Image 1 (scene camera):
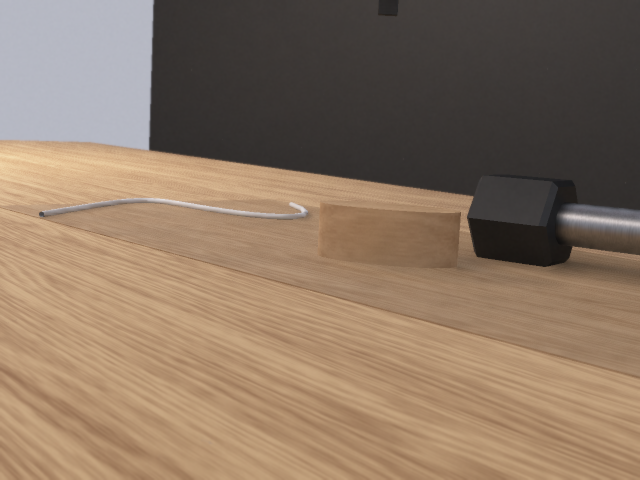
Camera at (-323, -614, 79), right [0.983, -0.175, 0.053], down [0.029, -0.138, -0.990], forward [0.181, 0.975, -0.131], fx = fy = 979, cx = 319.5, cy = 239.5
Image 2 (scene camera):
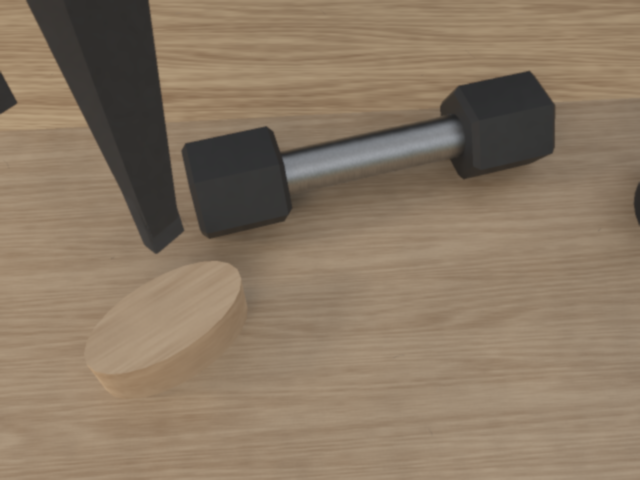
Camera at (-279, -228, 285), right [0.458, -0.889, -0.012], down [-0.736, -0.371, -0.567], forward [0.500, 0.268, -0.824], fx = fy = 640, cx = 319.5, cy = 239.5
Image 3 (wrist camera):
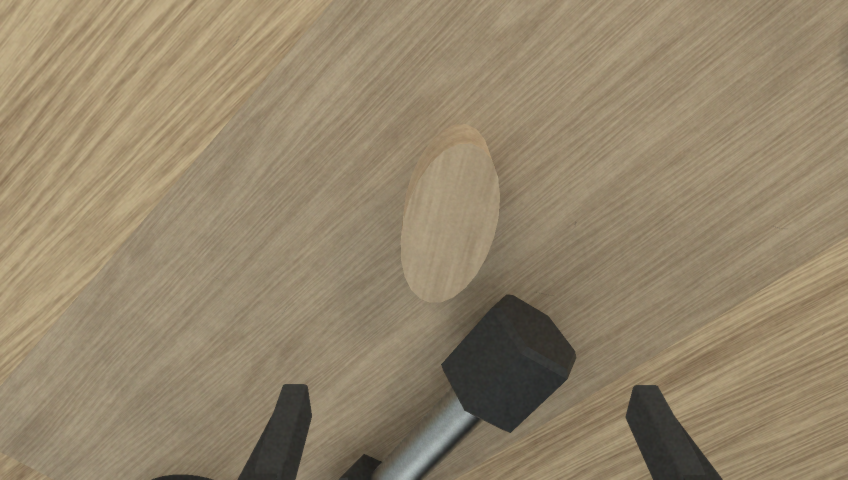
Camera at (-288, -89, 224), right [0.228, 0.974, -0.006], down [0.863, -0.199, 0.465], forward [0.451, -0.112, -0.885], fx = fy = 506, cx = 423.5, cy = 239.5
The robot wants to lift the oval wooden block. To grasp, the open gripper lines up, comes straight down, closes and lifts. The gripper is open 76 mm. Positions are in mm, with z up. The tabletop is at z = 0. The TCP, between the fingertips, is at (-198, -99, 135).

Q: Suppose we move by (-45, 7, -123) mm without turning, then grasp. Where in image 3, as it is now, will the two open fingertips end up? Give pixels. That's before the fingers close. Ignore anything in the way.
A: (352, 96) and (536, 96)

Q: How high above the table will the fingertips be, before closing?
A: 12 mm

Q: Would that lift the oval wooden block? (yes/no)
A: no

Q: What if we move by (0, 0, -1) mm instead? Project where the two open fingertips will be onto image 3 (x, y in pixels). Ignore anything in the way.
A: (311, 397) and (626, 398)

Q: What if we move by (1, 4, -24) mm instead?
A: (342, 336) and (611, 336)
